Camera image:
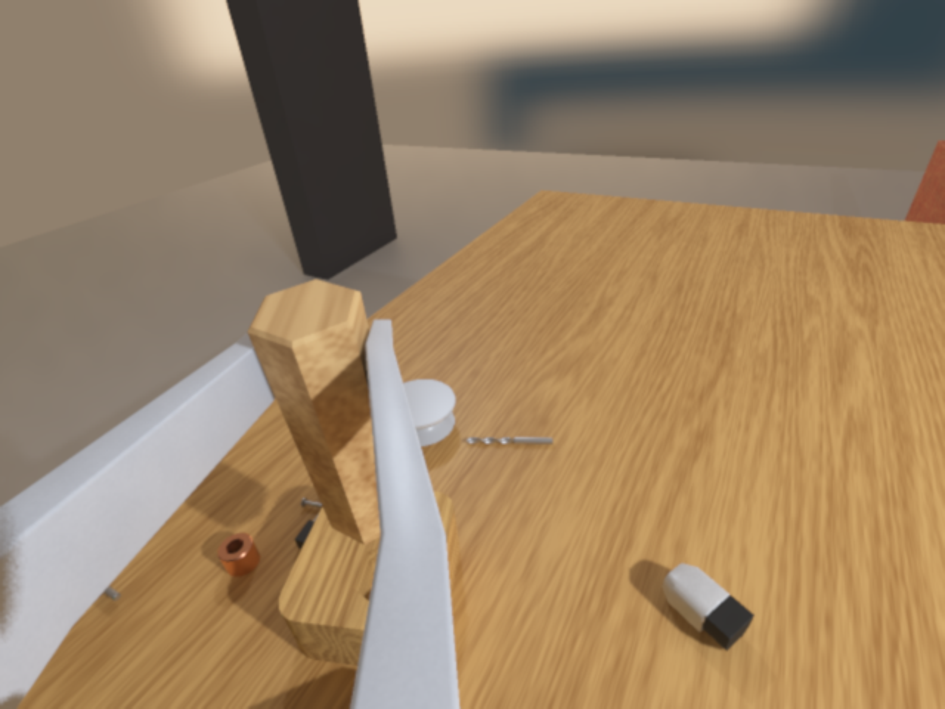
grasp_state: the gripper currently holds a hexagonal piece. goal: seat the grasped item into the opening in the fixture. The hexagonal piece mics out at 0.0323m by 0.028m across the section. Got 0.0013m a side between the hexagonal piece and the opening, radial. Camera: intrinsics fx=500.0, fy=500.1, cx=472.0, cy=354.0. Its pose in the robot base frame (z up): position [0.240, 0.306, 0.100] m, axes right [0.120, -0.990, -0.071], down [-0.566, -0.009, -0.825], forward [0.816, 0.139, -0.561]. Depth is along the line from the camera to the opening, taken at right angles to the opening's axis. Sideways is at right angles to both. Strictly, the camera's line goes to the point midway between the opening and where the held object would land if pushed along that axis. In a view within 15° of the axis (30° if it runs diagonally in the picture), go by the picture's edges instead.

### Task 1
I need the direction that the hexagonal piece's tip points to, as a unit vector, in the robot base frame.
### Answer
[0.10, 0.04, -0.99]
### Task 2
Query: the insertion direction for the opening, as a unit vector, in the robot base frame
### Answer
[0.00, 0.00, -1.00]
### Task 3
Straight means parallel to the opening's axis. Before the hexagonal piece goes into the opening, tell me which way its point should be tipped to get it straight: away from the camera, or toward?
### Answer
Toward
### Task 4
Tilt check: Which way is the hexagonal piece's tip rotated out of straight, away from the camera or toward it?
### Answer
The tip is rotated 6° away from the camera.
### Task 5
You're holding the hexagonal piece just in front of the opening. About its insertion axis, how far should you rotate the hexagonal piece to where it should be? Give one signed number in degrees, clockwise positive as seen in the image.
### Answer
+10°
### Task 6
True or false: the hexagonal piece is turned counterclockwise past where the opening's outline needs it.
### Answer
True
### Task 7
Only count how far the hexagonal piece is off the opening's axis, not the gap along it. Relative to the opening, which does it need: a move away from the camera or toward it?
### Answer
toward
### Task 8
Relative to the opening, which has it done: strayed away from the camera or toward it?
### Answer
away
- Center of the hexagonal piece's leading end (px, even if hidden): (370, 509)
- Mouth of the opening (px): (391, 572)
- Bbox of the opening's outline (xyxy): [354, 540, 427, 608]
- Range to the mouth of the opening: 24.9 cm
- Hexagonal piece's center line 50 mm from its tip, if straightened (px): (343, 415)
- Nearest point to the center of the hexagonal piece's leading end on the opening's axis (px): (374, 510)
